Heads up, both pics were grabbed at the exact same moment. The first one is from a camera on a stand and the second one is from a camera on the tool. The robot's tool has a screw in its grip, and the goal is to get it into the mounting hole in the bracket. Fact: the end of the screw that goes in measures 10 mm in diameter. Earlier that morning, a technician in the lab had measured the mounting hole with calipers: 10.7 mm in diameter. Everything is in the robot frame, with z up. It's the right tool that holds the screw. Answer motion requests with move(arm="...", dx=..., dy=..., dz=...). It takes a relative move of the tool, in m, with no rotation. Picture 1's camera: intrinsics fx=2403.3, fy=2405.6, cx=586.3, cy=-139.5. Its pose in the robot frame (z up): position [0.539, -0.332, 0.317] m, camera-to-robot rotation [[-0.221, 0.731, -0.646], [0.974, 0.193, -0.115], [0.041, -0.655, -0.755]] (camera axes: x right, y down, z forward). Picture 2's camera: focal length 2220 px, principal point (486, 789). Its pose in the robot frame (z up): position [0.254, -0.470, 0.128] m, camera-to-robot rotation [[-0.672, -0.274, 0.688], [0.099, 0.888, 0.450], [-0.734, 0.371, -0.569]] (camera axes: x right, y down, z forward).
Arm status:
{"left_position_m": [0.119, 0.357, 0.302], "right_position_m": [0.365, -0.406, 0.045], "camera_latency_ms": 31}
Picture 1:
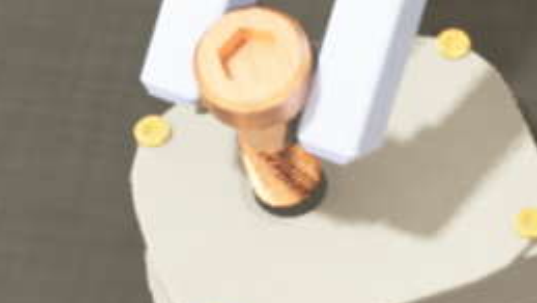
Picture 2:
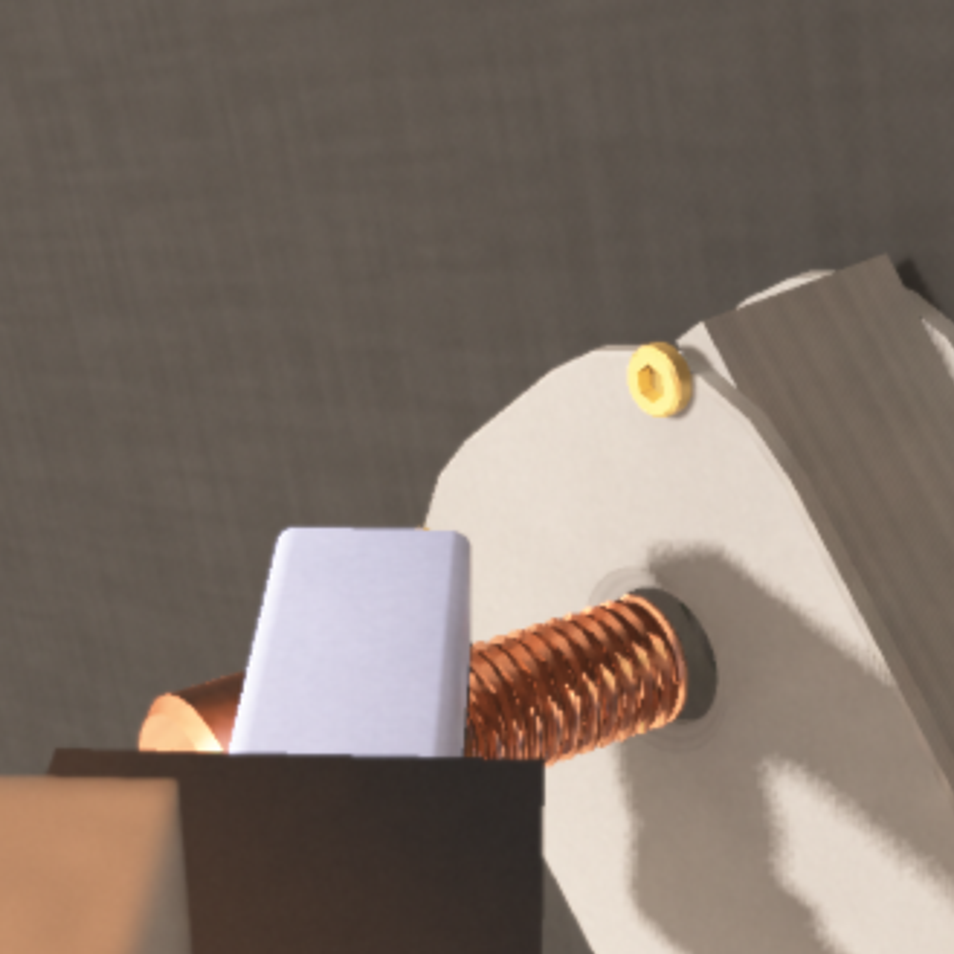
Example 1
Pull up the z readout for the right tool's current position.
0.045 m

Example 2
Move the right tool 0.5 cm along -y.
move(arm="right", dx=0.000, dy=-0.005, dz=0.000)
